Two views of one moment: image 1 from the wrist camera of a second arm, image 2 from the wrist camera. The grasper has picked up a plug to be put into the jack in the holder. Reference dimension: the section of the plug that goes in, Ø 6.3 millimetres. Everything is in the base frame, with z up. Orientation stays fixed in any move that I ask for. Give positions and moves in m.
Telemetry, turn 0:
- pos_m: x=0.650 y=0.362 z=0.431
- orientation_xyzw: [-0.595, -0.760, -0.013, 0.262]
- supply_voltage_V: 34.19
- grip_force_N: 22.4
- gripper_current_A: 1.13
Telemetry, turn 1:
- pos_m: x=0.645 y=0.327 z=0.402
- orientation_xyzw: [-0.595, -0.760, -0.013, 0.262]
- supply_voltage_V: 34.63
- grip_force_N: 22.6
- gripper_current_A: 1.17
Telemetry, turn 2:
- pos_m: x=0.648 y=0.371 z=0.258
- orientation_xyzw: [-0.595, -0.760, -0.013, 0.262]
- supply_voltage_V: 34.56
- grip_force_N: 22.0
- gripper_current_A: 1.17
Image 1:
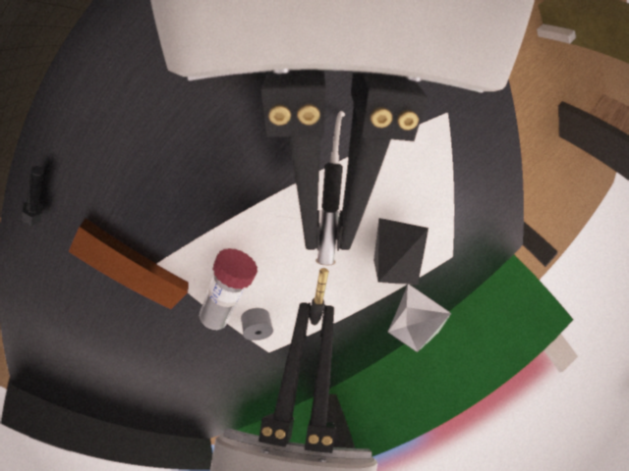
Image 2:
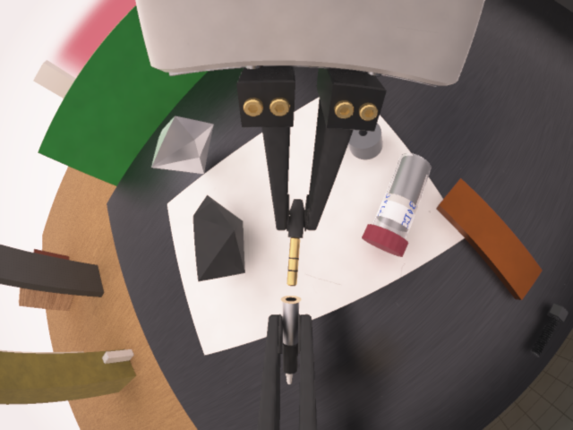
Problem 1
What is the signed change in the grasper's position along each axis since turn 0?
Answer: x=-0.002 y=0.009 z=-0.173
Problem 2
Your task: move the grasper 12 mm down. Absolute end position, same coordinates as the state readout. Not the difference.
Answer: x=0.648 y=0.371 z=0.246
